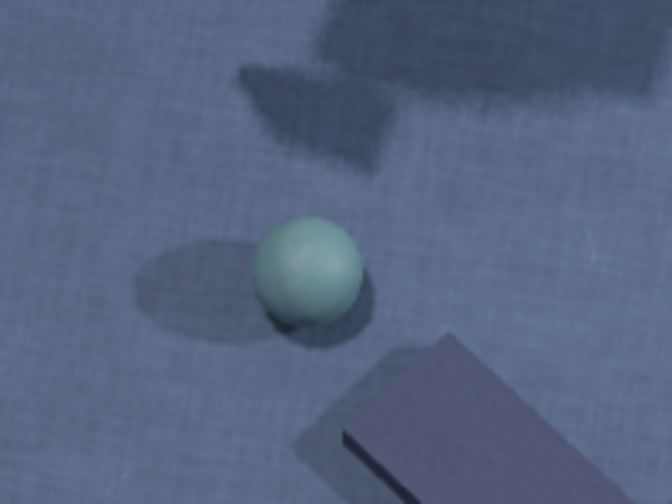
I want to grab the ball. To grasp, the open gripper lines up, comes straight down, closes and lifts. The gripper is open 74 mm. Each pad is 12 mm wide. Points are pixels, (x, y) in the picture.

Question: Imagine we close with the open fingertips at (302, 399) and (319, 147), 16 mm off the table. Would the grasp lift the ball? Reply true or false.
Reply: true
